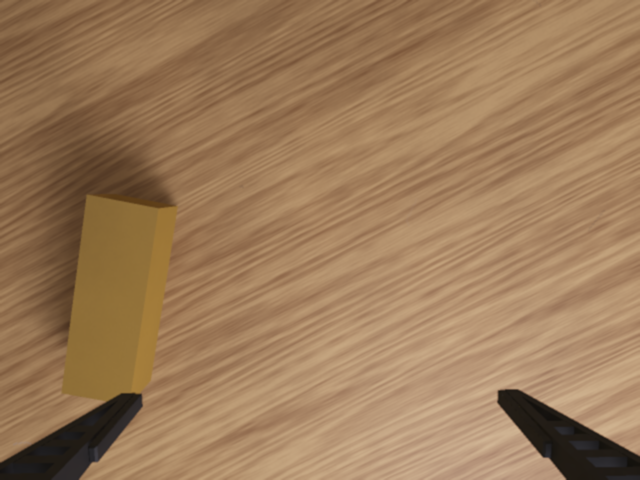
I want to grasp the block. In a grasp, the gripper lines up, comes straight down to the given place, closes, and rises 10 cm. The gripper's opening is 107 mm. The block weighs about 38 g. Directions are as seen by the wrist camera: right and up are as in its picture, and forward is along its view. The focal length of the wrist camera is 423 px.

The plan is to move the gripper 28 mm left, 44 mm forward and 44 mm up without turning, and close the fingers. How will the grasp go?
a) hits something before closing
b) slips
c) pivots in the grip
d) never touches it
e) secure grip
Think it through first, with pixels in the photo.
Open fingertips: [118, 251] and [382, 249]
Their height above the table: 5 mm
Way in: a finger hits the block at [92, 253].
Answer: a
